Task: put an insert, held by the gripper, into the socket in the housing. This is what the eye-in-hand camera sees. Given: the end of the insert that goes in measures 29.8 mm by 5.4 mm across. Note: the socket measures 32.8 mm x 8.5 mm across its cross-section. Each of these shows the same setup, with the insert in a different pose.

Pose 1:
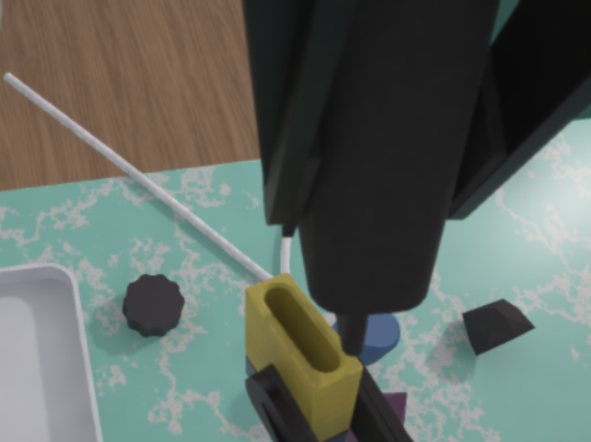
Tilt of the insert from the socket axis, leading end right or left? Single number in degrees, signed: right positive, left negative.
+2.1
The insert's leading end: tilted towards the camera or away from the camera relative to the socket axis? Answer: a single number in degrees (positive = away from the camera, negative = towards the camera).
-0.1
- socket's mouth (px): [300, 325]

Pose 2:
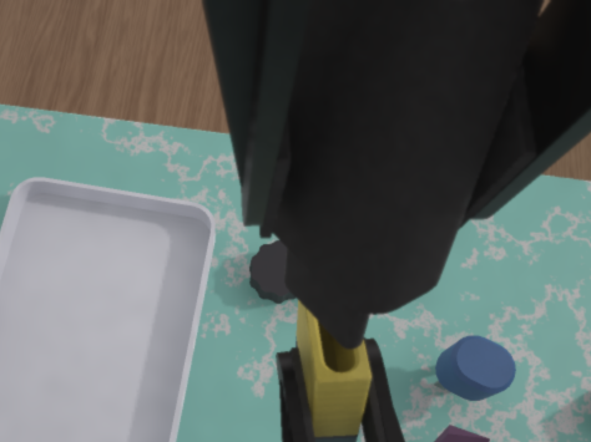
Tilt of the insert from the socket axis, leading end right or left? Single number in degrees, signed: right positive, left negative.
-2.6
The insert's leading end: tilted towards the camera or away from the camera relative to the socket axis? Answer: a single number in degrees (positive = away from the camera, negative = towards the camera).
-1.6
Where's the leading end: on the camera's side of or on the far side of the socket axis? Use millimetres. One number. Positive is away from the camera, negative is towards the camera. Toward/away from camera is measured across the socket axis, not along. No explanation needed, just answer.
-4
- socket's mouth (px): [333, 321]

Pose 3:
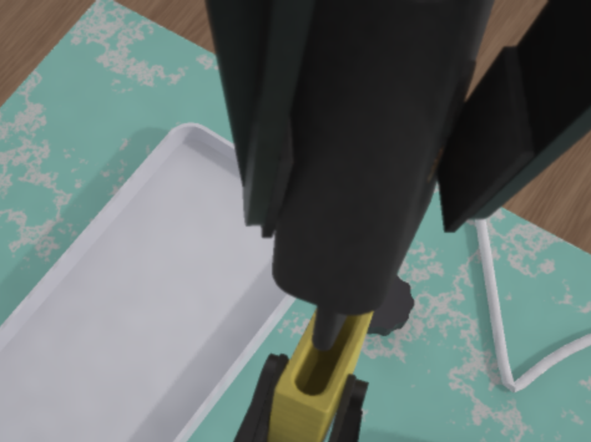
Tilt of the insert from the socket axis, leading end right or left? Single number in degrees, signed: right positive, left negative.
+1.6
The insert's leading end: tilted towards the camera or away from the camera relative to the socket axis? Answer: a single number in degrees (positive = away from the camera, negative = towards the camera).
-0.6
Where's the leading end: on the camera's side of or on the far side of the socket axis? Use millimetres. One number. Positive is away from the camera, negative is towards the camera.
+7
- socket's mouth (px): [327, 345]

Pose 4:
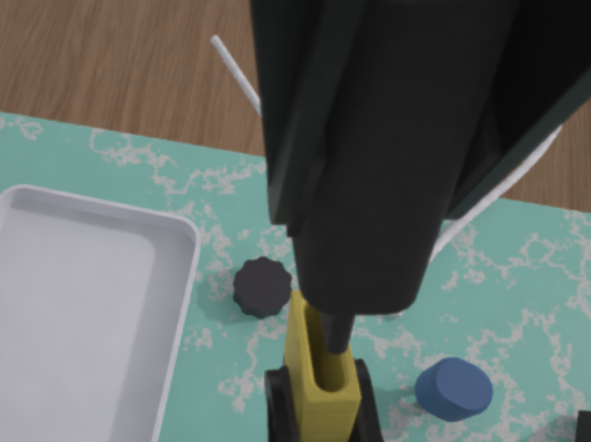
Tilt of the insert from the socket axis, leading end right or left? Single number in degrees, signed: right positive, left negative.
0.0
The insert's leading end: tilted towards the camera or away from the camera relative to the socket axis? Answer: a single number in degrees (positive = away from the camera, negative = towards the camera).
0.0
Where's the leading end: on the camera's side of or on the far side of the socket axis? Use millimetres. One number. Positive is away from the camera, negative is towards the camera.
0
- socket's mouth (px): [323, 340]

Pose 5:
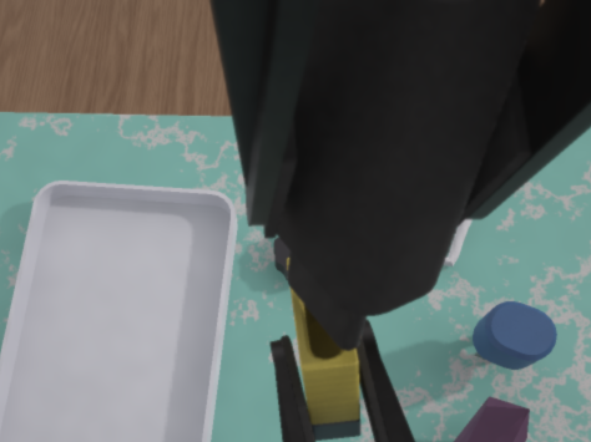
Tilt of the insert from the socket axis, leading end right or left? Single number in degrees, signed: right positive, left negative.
-10.4
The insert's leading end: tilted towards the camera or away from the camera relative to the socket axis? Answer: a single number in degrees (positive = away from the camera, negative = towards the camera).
-2.8
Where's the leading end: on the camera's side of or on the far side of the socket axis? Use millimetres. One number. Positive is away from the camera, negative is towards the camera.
-4
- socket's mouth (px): [319, 306]

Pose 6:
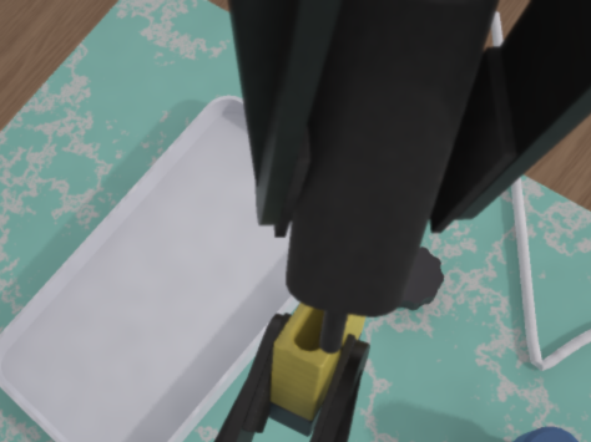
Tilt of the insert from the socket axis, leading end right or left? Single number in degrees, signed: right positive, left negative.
-0.4
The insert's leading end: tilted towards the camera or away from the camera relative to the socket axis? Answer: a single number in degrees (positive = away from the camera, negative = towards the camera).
-3.0
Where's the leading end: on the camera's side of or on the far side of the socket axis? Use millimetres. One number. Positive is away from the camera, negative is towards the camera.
-7
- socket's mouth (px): [328, 305]

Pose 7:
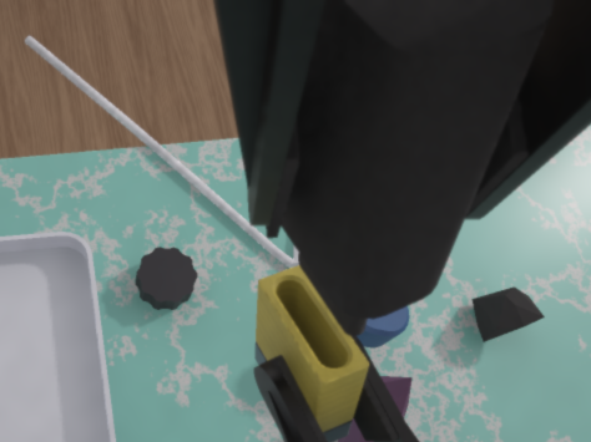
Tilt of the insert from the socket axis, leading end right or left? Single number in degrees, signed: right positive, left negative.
+0.4
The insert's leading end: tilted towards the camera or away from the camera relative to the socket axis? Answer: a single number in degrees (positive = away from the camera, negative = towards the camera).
+5.0
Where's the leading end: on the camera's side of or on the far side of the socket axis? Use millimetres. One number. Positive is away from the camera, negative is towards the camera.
+3
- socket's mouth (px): [310, 319]

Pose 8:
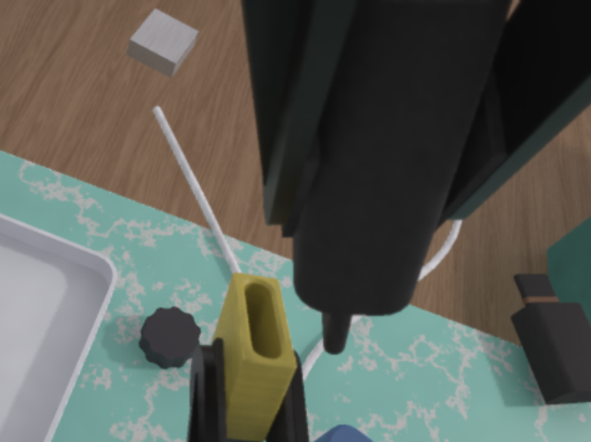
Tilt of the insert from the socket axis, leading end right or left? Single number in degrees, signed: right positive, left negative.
+9.0
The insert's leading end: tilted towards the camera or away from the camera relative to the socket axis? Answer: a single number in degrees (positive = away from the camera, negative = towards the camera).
+15.5
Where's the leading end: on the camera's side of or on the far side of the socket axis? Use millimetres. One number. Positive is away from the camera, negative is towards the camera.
-2
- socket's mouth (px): [262, 315]
